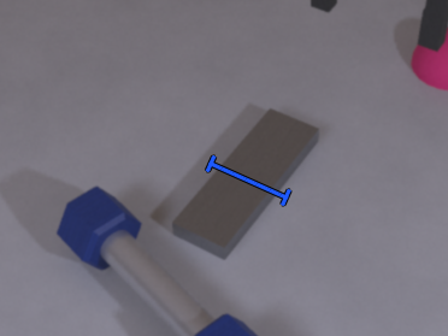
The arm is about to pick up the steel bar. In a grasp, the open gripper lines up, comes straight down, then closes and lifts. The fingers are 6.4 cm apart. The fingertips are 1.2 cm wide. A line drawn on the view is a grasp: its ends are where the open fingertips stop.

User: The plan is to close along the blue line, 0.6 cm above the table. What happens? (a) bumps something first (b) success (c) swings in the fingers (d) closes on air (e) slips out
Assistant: b
